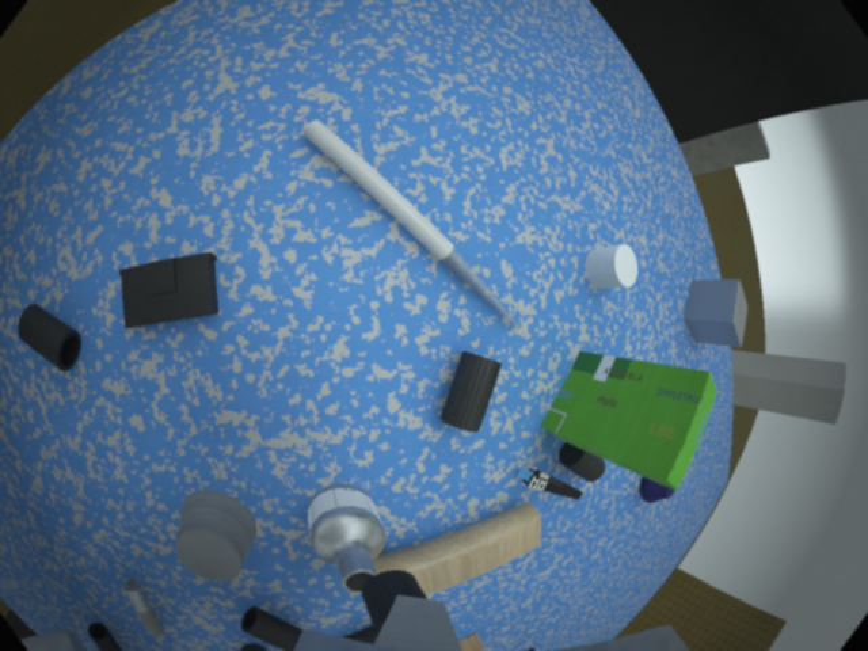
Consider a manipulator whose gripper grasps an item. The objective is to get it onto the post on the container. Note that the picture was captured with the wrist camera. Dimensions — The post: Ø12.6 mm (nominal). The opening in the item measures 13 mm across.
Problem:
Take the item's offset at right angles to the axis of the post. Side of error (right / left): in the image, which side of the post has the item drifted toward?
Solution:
Right
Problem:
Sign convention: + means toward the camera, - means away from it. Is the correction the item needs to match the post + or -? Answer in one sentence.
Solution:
The correction is -.
